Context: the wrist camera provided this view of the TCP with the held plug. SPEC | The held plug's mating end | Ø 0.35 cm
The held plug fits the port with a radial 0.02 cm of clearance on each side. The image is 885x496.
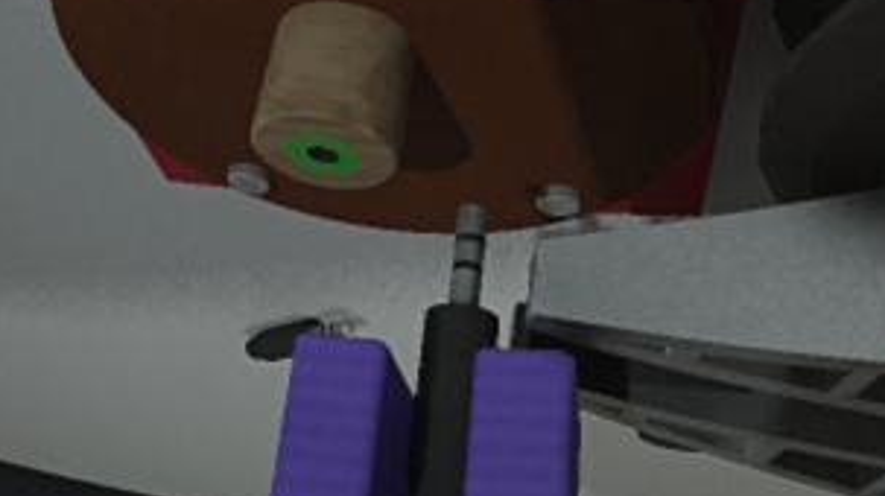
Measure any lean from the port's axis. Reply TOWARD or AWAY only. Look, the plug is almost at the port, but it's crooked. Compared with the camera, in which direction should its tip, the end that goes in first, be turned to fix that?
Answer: TOWARD
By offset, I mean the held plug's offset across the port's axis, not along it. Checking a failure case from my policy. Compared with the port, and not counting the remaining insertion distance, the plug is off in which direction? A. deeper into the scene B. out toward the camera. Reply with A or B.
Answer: A
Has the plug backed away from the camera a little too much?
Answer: Yes
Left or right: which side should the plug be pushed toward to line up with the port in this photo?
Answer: left
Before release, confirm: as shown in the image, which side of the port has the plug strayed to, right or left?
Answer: Right
